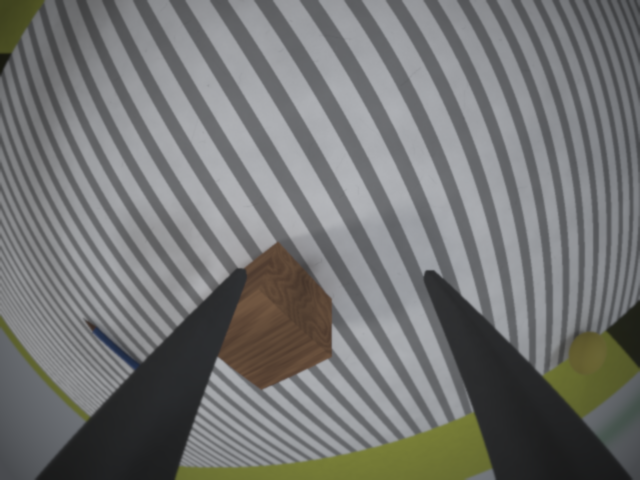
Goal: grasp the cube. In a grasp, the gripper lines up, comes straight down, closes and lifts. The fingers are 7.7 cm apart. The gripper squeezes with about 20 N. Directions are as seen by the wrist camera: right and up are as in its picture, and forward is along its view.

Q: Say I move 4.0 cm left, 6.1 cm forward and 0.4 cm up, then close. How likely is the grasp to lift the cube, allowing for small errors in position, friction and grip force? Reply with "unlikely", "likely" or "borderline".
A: unlikely

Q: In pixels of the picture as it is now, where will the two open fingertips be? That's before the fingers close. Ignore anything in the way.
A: [213, 255] and [328, 257]

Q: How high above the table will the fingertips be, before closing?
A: 2.9 cm

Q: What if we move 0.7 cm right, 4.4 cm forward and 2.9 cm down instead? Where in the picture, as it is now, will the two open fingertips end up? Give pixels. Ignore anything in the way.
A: [278, 312] and [406, 313]

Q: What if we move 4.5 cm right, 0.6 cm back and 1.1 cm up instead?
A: [352, 248] and [513, 248]

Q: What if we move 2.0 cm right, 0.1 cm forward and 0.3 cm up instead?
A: [293, 266] and [463, 266]

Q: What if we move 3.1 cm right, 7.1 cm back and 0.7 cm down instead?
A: [315, 358] and [602, 323]
